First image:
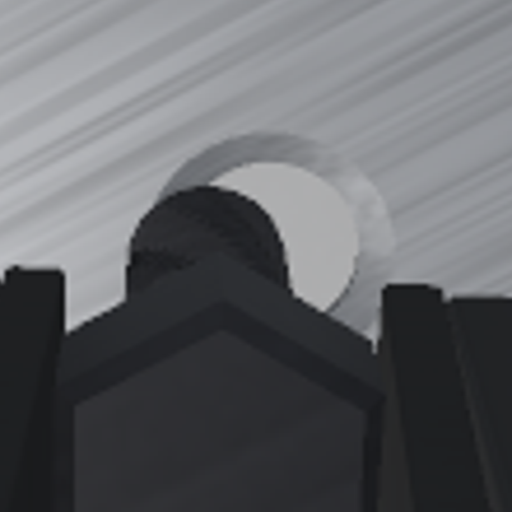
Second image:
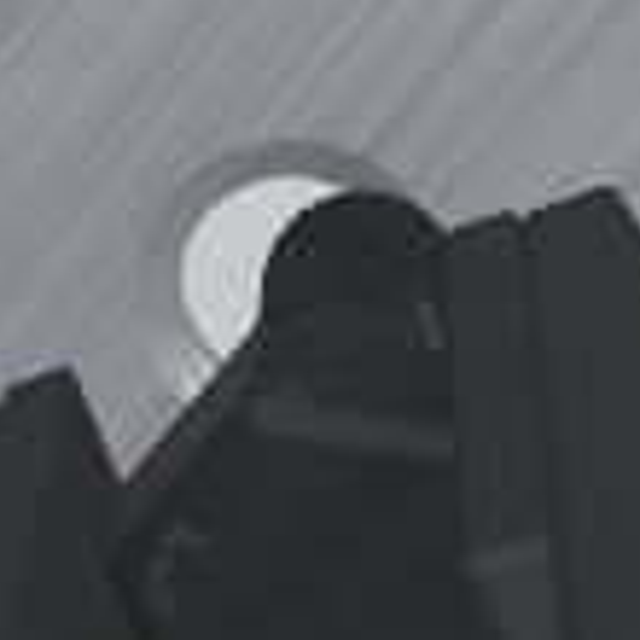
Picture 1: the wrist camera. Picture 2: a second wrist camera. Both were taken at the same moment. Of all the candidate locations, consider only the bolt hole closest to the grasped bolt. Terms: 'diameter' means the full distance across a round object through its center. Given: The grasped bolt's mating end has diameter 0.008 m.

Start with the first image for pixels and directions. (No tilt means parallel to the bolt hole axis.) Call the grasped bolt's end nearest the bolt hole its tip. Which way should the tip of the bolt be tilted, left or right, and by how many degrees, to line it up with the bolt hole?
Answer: Right, 2 degrees
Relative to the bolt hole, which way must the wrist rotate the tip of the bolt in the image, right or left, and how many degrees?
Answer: Right, 2 degrees
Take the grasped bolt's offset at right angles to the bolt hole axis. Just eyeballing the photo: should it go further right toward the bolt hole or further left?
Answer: It should go further right.
